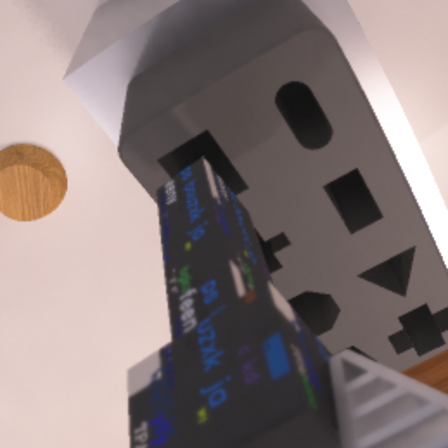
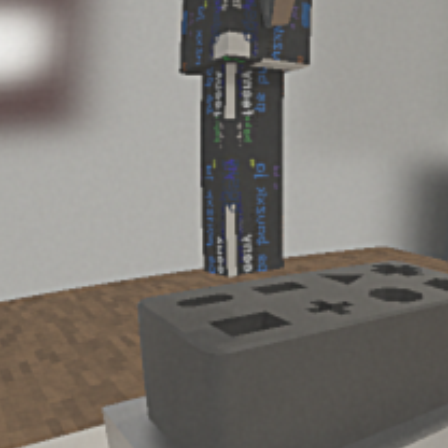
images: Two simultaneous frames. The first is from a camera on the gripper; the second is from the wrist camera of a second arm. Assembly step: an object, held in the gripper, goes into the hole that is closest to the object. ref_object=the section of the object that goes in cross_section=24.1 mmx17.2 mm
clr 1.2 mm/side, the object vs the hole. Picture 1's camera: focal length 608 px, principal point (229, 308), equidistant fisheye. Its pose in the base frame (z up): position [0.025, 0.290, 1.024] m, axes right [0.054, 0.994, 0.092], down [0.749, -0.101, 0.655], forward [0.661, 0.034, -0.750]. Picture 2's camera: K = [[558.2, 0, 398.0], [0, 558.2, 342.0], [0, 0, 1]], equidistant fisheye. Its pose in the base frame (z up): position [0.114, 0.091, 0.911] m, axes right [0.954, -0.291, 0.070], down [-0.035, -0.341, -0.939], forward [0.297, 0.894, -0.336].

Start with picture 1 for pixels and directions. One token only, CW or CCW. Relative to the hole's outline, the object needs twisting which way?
CW

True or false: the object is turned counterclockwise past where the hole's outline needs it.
True

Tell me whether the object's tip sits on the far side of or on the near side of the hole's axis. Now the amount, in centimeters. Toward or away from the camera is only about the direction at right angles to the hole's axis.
0.23 cm to the near side

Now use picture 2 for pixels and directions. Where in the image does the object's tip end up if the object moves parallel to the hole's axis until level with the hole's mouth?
(244, 324)

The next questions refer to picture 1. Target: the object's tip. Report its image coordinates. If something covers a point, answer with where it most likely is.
(203, 201)

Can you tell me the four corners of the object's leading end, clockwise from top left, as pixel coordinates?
(156, 190), (202, 156), (248, 211), (204, 242)

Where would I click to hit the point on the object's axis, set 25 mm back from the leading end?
(213, 245)

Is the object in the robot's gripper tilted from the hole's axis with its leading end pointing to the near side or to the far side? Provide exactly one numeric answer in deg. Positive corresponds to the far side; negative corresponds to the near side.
1.9

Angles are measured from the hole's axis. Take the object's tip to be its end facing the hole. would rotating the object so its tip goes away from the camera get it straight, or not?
no

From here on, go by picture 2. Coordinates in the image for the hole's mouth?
(250, 323)

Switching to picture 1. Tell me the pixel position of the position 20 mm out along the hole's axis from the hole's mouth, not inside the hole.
(207, 205)

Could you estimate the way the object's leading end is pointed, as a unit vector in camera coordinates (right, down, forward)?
[-0.15, -0.62, 0.77]

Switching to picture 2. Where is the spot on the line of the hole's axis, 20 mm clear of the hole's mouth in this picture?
(249, 271)

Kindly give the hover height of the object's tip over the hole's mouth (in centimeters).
2.10

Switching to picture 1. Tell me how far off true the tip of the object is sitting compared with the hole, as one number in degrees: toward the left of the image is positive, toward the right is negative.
3.2°

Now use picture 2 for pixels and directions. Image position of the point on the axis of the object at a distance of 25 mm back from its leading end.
(241, 201)

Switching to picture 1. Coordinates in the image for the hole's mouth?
(203, 174)

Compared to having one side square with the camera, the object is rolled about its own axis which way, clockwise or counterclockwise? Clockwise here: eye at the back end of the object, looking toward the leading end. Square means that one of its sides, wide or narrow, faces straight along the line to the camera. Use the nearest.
counterclockwise

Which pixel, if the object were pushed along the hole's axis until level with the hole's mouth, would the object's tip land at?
(199, 168)

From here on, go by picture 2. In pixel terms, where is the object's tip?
(243, 269)

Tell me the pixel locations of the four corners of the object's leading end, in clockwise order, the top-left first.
(203, 271), (257, 263), (283, 268), (228, 277)

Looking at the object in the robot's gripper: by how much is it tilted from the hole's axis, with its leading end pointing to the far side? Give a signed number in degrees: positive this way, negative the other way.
-3.1

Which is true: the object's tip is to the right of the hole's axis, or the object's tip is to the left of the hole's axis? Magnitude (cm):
0.22 cm left

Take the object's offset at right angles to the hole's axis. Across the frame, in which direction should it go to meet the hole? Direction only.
right
